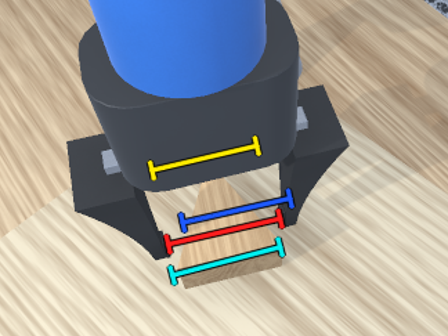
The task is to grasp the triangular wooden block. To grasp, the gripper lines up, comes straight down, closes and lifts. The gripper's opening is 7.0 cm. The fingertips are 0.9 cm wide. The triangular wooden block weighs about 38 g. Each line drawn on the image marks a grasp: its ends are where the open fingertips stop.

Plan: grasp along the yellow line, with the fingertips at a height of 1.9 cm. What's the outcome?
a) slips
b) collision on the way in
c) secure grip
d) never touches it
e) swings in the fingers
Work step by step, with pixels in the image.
Open fingertips: (152, 170) and (256, 145)
Way in: clear.
Between the pads: nothing. They close 0.6 cm to the side of it.
Answer: d
